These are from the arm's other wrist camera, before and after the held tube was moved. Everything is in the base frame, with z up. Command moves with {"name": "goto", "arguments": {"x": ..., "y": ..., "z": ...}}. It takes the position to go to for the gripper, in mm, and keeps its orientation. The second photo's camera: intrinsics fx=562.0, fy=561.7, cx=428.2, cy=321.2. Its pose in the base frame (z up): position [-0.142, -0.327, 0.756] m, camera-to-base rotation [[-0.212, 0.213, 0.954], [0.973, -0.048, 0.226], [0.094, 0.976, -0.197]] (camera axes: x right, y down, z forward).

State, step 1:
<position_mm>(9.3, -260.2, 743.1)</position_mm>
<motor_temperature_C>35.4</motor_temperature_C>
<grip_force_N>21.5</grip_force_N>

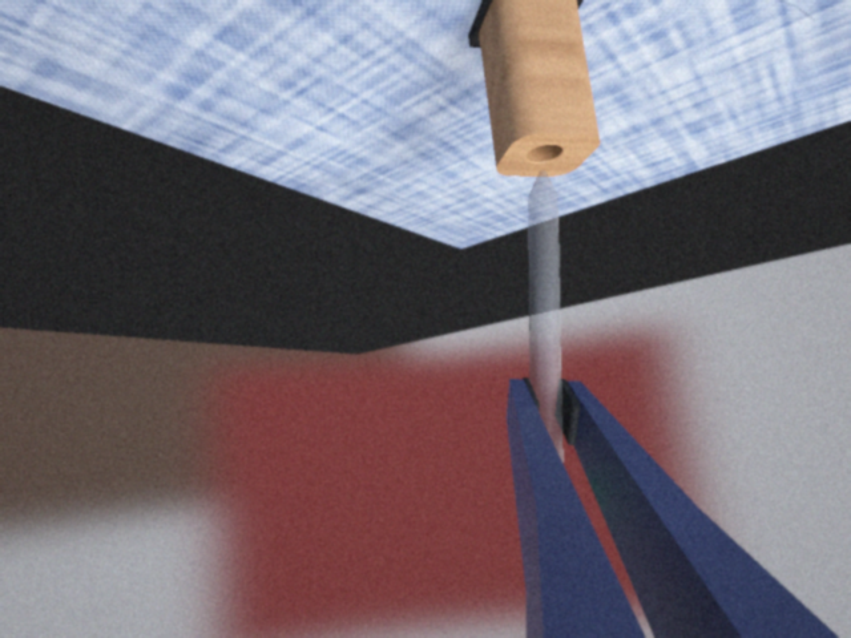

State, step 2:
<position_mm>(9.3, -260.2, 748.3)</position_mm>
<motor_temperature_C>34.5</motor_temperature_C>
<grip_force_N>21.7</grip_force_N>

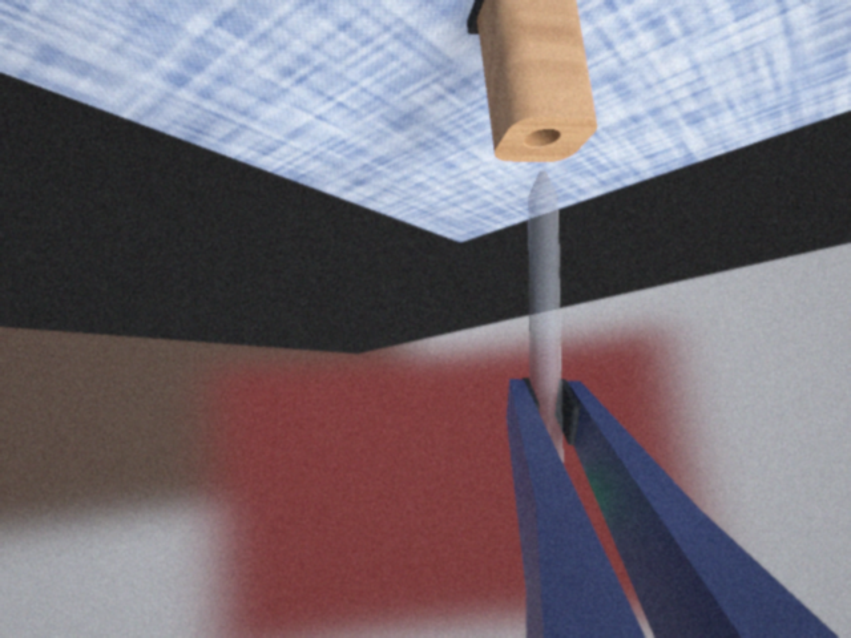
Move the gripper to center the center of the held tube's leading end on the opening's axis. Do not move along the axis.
{"name": "goto", "arguments": {"x": 7.9, "y": -259.5, "z": 748.3}}
